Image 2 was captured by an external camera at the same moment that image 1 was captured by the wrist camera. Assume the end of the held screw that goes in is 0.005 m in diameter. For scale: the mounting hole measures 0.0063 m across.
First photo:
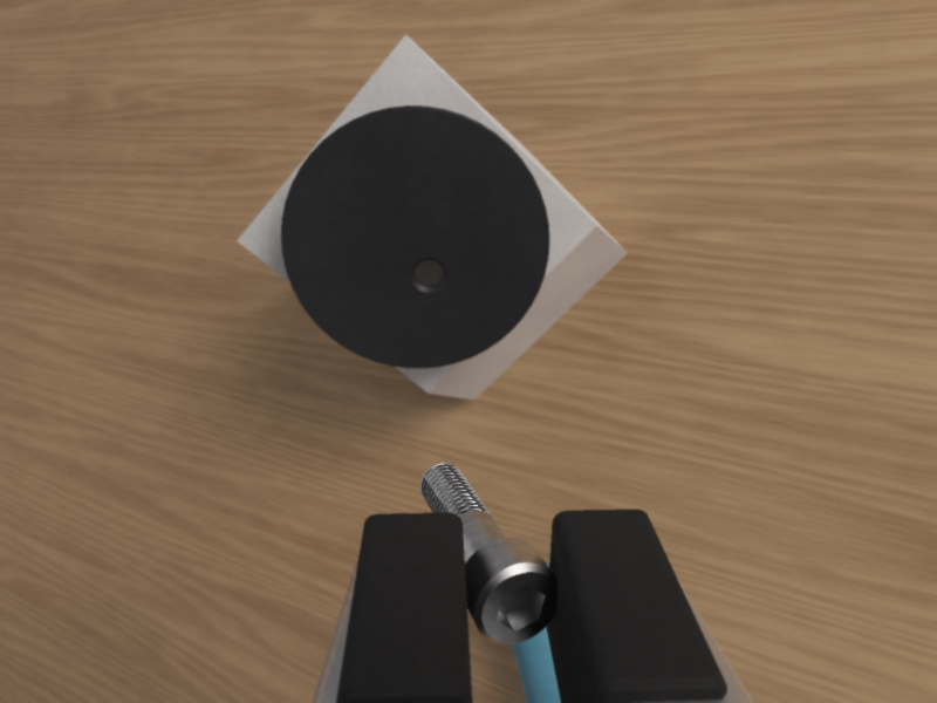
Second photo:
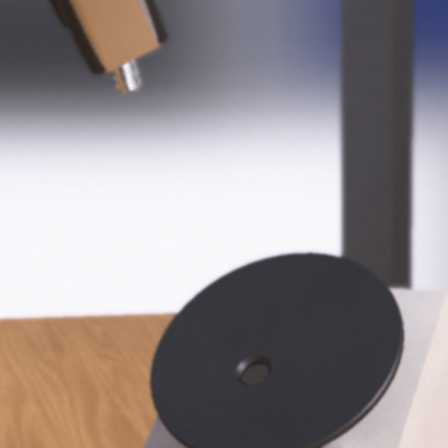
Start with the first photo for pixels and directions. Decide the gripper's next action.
Swing the held screw's back end 16 deg left and 7 deg to the far side, pivoting on its tip. Shift the held screw 2.1 mm left and 2.8 mm to the far side. Then guide it straight in.
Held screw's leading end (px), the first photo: x=440, y=481
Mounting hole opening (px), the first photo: x=428, y=274
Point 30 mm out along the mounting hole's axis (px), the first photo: x=427, y=325
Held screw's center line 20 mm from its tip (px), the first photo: x=507, y=586
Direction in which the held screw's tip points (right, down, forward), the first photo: [-0.32, -0.29, 0.90]
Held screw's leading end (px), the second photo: x=128, y=83
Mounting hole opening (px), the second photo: x=253, y=370
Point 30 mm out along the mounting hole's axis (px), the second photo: x=208, y=281
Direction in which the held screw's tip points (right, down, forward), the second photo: [0.08, 0.51, 0.86]
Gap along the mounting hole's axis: 83.9 mm
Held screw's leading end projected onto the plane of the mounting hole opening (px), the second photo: x=268, y=370
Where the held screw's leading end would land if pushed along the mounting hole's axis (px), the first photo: x=438, y=262
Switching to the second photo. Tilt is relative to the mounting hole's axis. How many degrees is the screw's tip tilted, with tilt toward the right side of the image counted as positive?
-7°
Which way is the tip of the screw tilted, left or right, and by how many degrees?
Left, 7 degrees
